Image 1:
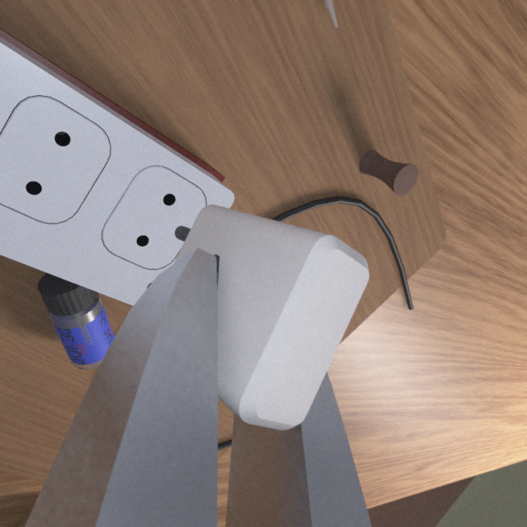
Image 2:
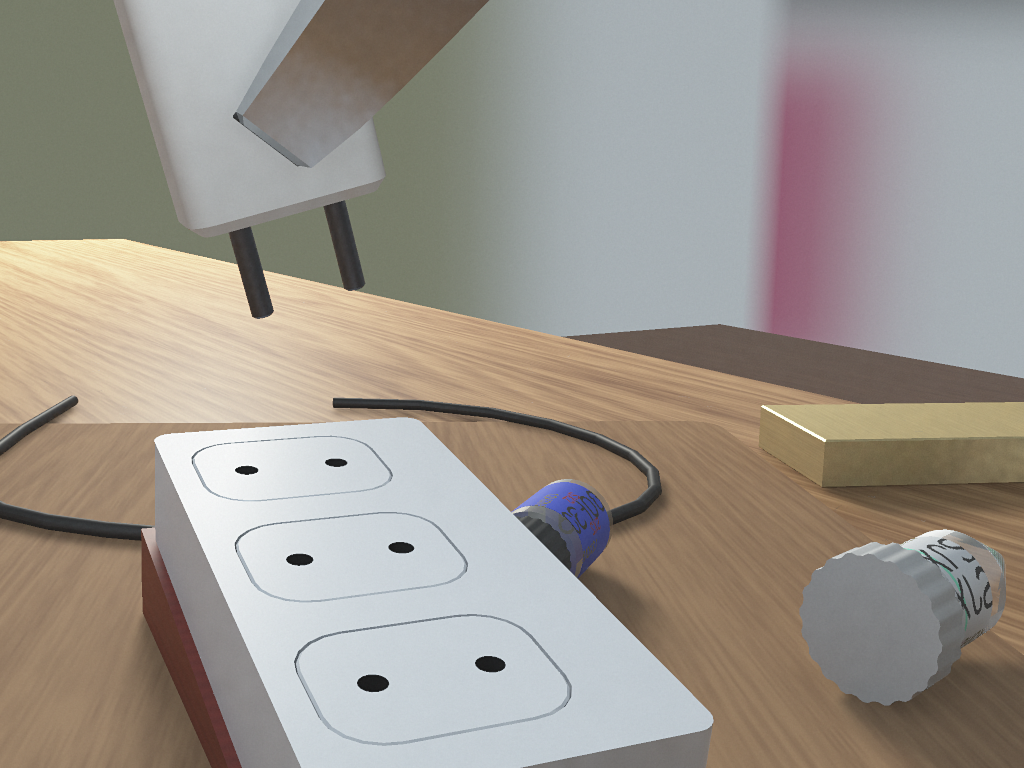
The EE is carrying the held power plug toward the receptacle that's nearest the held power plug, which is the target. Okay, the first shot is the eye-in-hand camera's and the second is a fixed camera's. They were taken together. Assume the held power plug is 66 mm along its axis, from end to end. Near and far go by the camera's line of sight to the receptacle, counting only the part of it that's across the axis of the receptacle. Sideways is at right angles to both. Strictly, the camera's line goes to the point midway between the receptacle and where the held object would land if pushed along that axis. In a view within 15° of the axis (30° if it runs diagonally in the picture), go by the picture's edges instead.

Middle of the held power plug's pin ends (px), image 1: (166, 260)
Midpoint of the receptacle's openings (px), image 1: (155, 220)
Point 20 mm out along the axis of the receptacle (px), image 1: (168, 241)
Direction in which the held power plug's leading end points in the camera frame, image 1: [-0.59, -0.23, 0.77]
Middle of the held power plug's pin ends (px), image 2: (310, 301)
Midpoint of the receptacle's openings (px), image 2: (292, 466)
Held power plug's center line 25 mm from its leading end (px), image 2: (277, 177)
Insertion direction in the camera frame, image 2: [-0.09, 0.95, 0.32]
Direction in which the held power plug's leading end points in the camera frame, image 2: [0.19, 0.92, 0.35]
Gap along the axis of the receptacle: 36.8 mm
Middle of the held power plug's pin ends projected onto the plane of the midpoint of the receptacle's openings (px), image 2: (303, 474)
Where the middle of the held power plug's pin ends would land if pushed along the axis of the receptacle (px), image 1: (143, 217)

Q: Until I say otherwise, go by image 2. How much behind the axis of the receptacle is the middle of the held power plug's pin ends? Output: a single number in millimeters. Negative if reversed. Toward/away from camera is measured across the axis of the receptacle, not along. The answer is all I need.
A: -4.2

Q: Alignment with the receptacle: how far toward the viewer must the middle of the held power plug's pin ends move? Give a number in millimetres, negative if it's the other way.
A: -4.2

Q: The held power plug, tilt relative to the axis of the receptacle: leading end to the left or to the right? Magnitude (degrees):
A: 16° right

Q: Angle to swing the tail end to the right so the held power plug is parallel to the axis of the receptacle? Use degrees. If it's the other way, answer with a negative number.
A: +16

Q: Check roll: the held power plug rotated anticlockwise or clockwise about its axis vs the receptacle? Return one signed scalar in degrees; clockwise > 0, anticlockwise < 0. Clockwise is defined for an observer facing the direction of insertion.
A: 0

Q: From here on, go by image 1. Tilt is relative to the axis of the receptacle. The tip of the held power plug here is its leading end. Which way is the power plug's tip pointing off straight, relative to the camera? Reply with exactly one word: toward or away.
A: away

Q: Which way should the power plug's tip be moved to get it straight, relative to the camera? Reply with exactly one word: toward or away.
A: toward
